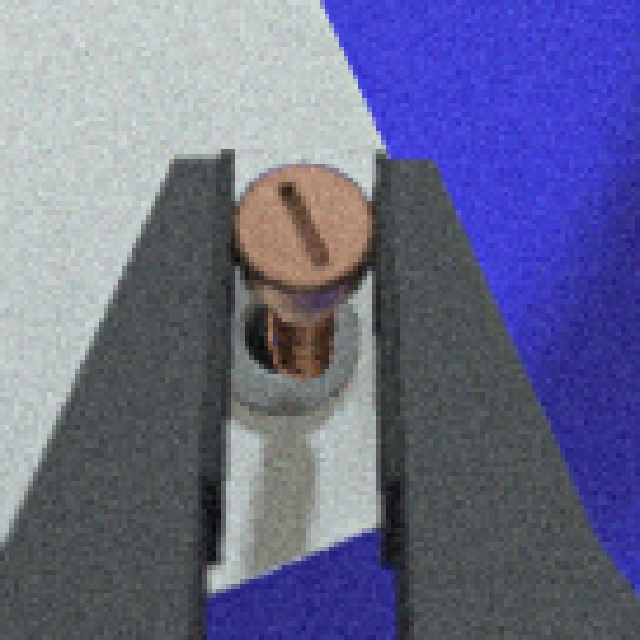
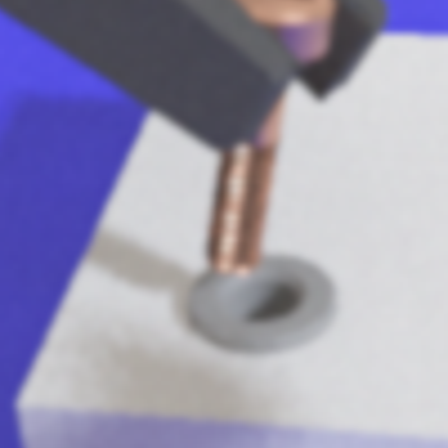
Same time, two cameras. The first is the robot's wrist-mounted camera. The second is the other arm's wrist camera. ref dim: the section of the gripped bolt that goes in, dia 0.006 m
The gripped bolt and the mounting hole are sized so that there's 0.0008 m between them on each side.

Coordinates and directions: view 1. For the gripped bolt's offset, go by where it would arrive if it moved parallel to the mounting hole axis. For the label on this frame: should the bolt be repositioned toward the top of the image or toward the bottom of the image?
Top
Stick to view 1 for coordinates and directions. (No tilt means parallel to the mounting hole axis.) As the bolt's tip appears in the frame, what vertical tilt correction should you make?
Tip tilted up
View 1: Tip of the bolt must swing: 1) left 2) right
1
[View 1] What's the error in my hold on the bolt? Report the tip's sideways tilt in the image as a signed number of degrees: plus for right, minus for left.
9°
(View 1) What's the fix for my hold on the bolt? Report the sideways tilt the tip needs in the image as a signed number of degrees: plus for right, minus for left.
-9°
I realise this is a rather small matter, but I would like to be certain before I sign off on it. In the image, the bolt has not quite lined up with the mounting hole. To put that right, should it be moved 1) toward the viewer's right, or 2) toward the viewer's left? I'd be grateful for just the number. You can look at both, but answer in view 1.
2
